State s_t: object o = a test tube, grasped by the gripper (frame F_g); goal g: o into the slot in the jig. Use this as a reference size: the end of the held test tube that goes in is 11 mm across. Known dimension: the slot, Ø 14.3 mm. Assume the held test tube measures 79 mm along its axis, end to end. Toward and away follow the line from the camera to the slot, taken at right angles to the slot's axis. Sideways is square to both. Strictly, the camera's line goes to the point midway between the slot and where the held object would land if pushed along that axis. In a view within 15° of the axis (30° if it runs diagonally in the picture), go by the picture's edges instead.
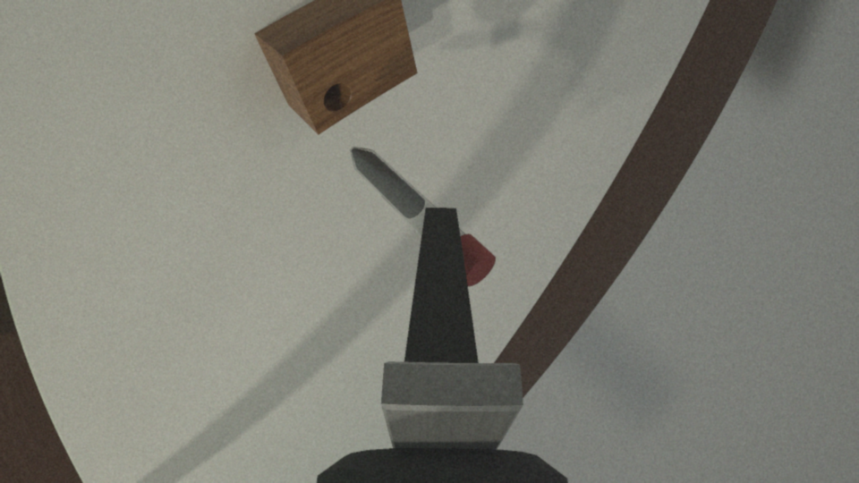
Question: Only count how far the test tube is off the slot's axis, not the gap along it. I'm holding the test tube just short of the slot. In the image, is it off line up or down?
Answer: down
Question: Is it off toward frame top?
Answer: No
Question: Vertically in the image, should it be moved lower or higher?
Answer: Higher
